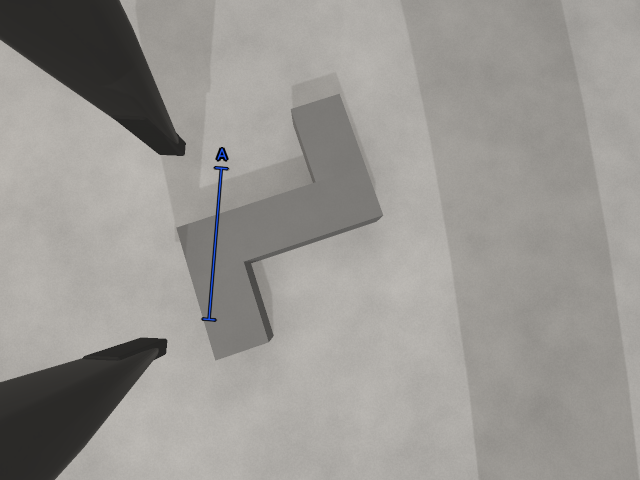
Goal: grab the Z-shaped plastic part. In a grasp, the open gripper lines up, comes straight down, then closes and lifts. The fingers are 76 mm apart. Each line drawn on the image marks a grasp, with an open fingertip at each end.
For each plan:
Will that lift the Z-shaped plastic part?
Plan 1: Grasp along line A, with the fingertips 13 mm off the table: No
